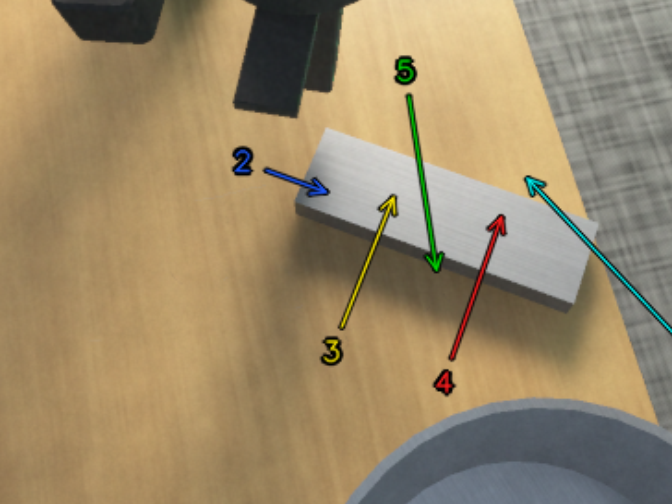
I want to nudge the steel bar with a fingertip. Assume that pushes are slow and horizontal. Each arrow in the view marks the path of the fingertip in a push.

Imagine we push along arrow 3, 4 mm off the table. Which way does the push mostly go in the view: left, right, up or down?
up

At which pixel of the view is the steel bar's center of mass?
(443, 218)

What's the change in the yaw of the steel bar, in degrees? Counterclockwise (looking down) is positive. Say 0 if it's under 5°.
-25
